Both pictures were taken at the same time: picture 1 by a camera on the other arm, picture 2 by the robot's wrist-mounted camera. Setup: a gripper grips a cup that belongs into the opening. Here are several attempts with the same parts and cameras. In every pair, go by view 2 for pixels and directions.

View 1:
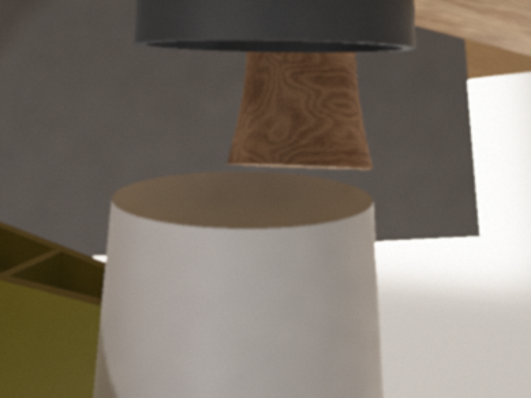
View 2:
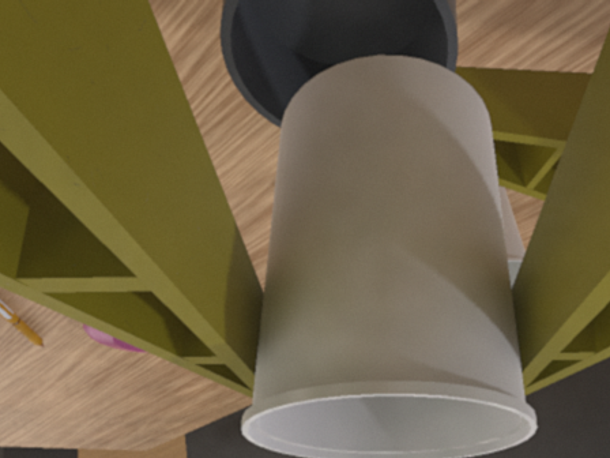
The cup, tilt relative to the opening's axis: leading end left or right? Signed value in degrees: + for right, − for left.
0.0
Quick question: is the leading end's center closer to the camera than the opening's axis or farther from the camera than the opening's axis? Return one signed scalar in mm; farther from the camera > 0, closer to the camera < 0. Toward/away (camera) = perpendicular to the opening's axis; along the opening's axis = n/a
-3

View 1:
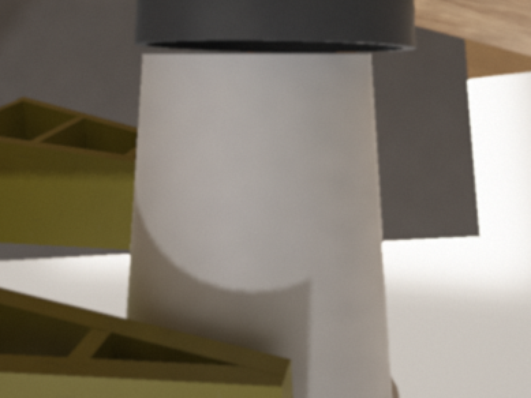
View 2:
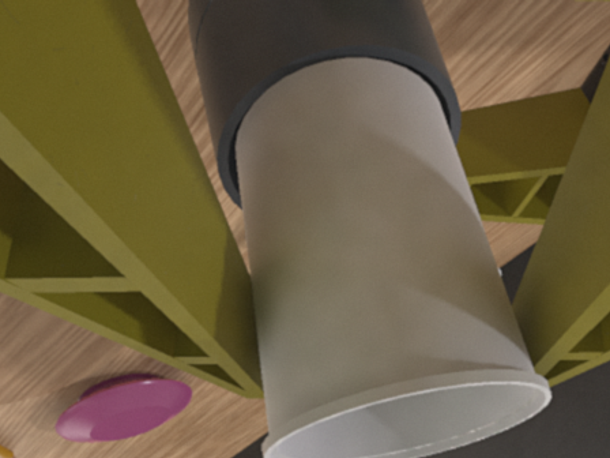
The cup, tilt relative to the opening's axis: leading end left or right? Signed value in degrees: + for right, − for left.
2.5
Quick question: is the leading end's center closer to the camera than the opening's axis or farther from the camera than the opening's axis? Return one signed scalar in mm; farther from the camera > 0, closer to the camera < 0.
-4

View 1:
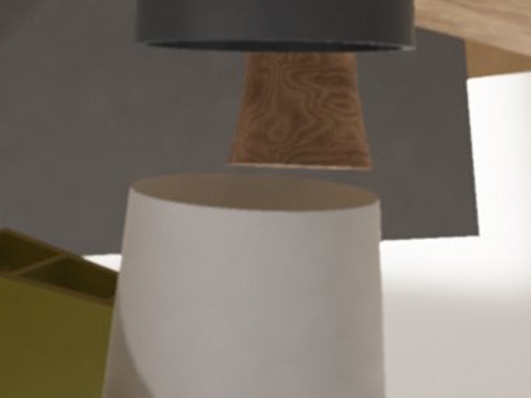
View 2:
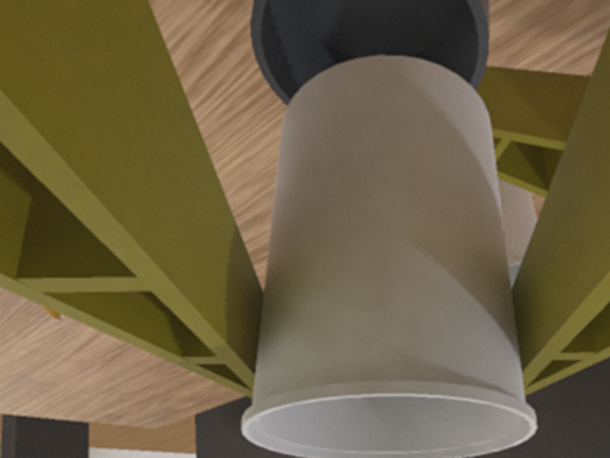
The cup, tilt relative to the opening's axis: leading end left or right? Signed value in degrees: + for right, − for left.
-3.8
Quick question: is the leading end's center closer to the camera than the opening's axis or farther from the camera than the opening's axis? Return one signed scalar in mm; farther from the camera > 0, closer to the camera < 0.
-2

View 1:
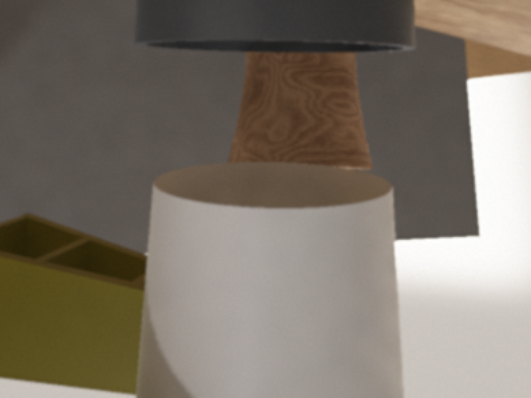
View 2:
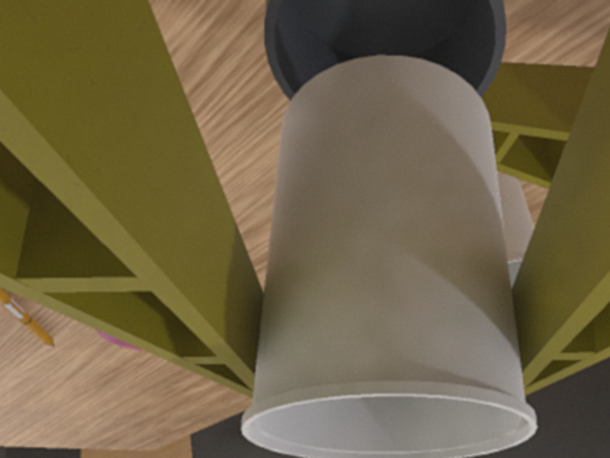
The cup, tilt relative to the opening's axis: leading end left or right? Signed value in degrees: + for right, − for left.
0.0
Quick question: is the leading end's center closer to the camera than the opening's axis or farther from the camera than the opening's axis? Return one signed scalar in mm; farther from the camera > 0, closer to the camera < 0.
0

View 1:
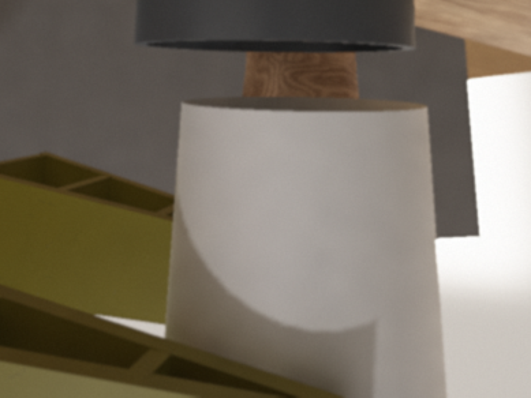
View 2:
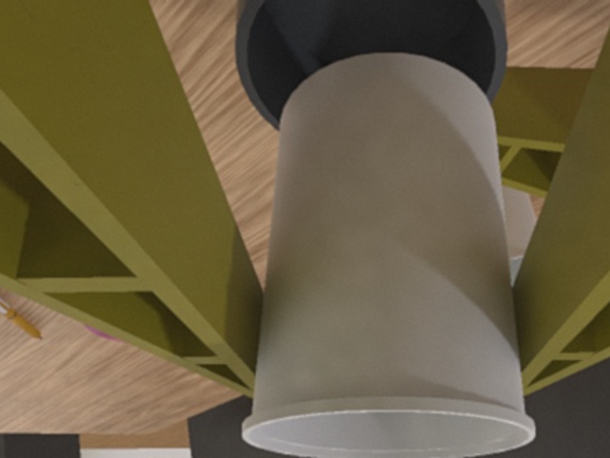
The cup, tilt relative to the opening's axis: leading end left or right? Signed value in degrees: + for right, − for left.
0.4
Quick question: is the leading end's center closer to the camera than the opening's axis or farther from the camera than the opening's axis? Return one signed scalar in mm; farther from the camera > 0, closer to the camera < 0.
7

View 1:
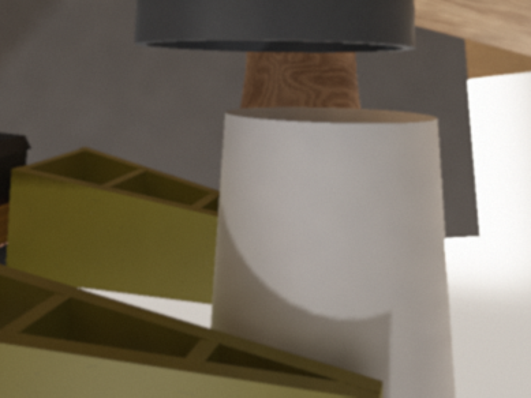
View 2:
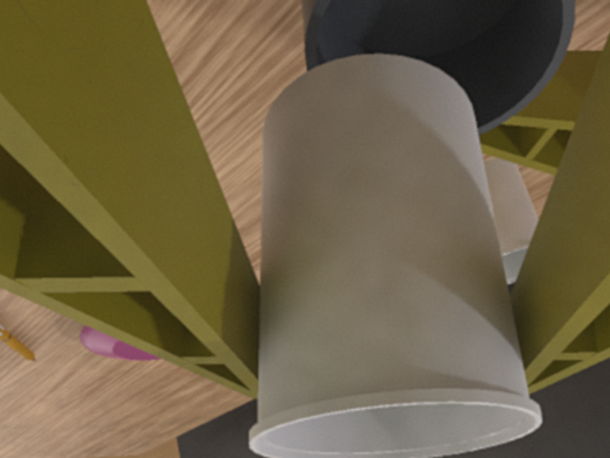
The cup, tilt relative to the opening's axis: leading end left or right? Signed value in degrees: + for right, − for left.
-0.1
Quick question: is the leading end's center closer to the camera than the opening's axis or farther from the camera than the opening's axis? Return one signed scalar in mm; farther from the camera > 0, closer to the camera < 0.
6
